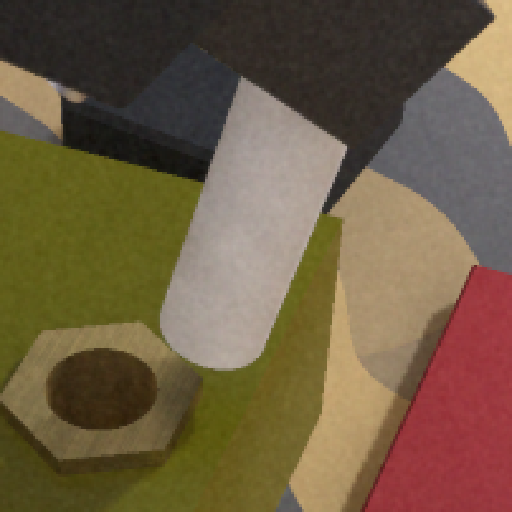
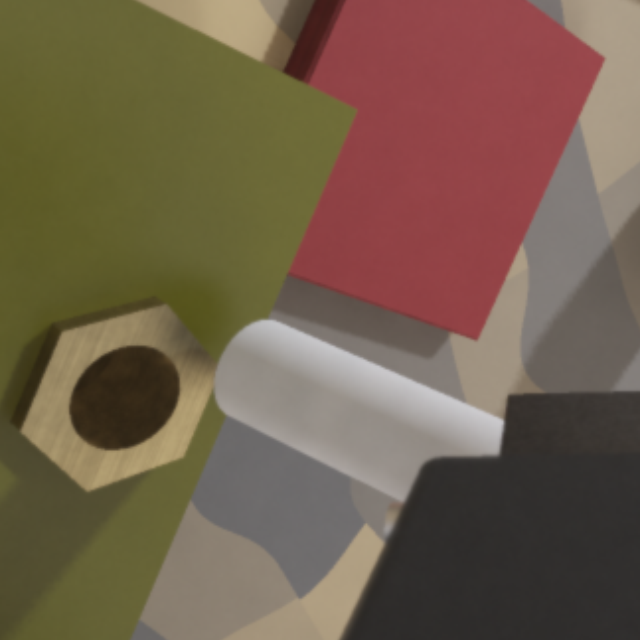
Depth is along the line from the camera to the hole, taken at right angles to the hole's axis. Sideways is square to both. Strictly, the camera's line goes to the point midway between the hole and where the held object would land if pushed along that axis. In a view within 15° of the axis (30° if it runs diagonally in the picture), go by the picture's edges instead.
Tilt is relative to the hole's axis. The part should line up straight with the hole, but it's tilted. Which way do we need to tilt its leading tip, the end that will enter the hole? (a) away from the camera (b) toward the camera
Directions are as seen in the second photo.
a
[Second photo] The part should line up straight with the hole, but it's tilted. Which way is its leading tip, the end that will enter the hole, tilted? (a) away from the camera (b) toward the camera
b
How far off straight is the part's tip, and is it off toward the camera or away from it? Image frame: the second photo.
10°, toward the camera
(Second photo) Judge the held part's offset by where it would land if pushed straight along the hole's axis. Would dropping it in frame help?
Yes
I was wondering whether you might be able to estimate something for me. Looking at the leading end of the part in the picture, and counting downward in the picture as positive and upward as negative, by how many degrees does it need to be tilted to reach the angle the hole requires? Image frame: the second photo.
-8°
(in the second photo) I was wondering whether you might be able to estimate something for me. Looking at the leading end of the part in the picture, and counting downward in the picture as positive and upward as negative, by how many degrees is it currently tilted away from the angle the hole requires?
+8°
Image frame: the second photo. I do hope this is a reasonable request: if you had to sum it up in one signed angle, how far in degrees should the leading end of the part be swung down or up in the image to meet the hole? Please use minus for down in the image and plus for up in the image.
+8°
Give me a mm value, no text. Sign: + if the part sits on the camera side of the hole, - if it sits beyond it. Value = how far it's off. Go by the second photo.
-6.6
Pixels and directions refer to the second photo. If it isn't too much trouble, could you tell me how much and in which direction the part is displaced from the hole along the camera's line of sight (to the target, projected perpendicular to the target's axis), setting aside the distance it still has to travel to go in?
6.6 mm away from the camera
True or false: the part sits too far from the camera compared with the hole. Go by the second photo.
True
